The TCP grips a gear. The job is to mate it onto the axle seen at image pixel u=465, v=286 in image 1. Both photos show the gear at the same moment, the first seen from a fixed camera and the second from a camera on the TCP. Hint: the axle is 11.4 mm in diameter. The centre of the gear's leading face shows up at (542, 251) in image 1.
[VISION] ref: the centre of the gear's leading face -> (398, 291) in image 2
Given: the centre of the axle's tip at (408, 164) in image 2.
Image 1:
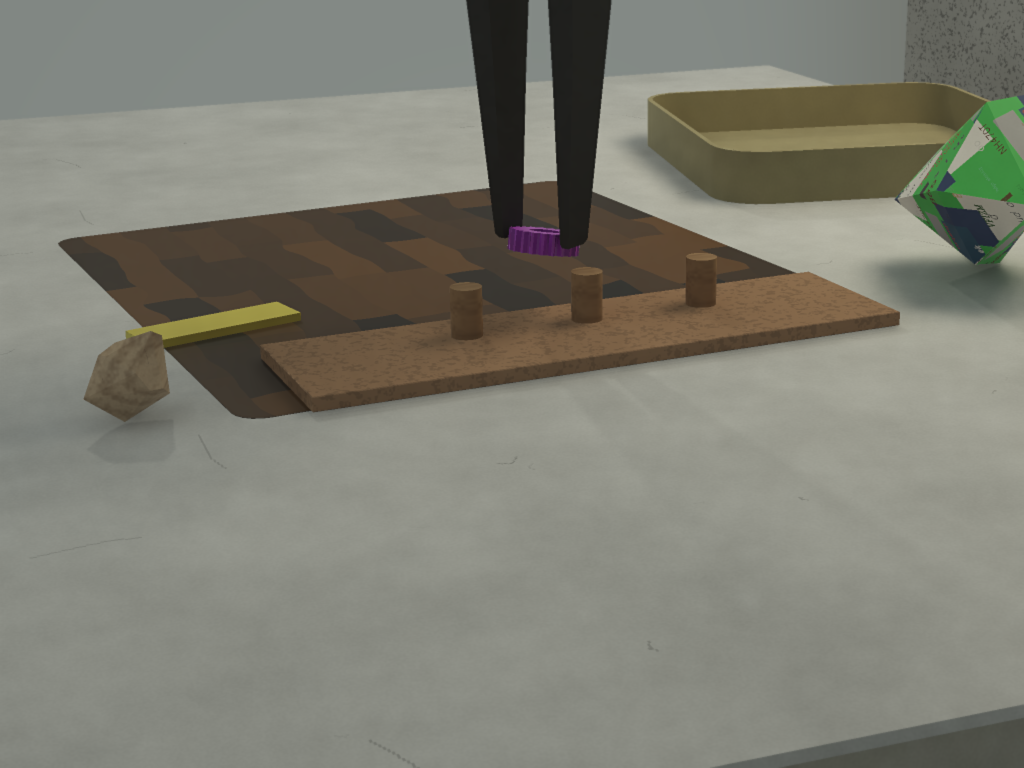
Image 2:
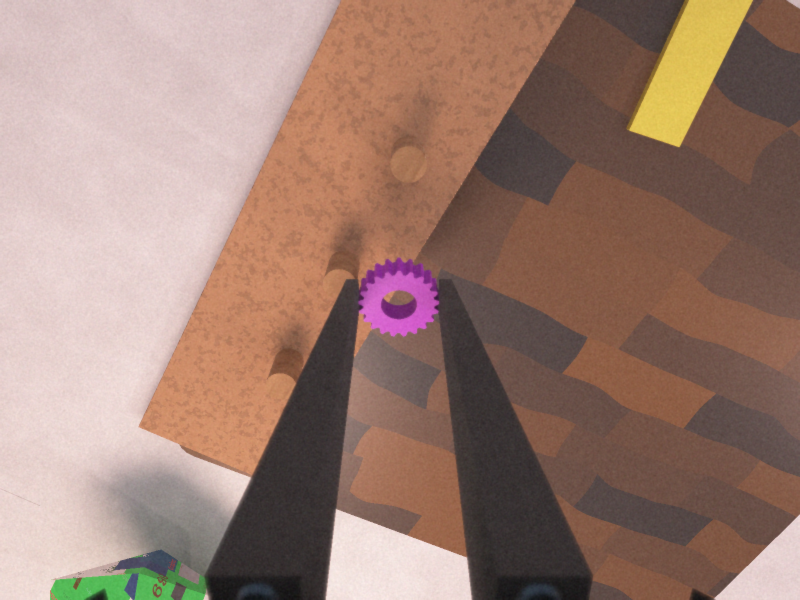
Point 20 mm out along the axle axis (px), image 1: (464, 230)
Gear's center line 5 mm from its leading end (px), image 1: (544, 238)
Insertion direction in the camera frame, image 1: [0.02, 0.95, 0.31]
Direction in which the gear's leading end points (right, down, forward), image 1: [-0.09, 0.98, 0.17]
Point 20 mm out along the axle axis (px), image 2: (409, 180)
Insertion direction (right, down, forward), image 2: [0.00, -0.41, 0.91]
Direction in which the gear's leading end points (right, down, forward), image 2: [-0.01, -0.57, 0.82]
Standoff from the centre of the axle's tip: 4.1 mm
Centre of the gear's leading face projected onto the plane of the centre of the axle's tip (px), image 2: (398, 286)
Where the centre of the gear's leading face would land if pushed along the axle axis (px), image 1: (543, 262)
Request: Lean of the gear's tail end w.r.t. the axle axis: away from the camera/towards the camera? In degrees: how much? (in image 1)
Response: Away, 8.7 degrees
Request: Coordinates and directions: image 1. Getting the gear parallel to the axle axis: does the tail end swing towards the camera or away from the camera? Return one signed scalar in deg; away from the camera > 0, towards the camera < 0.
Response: -8.7
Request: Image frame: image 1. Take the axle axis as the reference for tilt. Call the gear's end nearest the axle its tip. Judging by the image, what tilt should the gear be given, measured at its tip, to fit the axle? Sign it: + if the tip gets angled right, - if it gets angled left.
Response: 6.2°
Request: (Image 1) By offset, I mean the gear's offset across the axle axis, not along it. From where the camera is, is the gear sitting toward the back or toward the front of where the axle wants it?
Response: back
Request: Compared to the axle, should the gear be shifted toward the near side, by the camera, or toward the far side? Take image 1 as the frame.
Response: Toward the near side, 30.5 mm.
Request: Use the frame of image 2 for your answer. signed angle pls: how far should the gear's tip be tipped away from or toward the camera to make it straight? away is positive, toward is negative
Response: +10.7°
